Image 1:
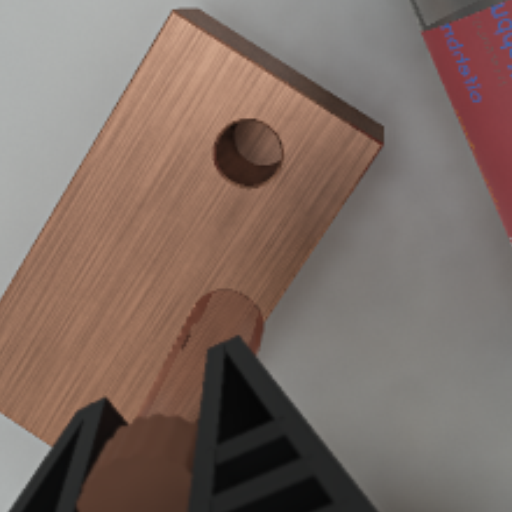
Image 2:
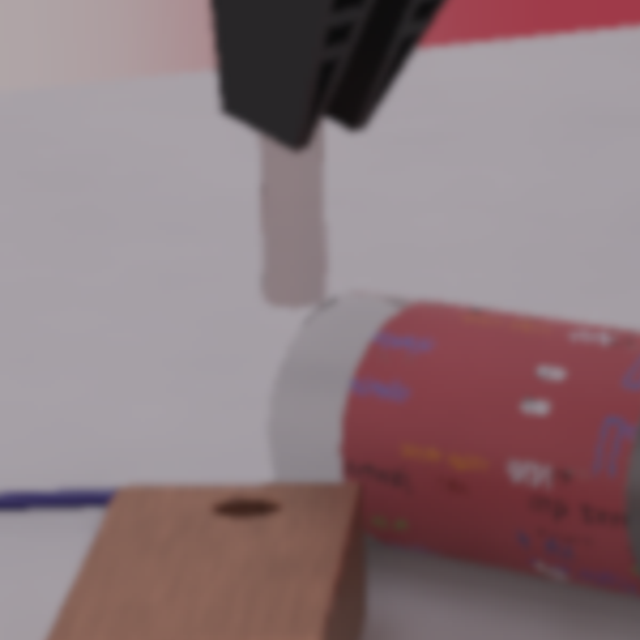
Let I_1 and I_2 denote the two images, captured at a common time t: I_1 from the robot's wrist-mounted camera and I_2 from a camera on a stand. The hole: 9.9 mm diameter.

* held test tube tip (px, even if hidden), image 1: [227, 323]
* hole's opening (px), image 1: [248, 153]
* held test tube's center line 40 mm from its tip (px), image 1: [158, 494]
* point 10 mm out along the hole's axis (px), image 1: [238, 164]
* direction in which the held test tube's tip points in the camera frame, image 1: [0.15, -0.19, 0.97]
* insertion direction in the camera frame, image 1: [0.17, -0.16, 0.97]
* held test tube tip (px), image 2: [294, 300]
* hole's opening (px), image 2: [247, 506]
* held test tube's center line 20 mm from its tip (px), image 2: [291, 160]
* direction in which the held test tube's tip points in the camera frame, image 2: [0.02, 0.95, 0.31]
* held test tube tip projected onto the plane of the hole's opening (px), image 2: [305, 530]
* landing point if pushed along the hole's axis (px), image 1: [261, 252]

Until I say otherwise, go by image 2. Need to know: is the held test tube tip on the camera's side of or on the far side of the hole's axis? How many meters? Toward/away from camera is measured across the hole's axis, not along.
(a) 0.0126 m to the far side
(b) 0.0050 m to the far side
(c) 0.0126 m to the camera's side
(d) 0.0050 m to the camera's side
c

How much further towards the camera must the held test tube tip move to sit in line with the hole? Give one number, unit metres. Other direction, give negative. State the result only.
-0.0126

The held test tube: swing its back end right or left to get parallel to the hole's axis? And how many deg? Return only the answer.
left, 1 degree

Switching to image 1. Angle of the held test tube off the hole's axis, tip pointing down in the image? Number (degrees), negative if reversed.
-1

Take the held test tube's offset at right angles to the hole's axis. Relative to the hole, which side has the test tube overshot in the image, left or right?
Right

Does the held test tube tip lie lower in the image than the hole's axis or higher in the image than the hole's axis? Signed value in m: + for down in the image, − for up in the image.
0.0150
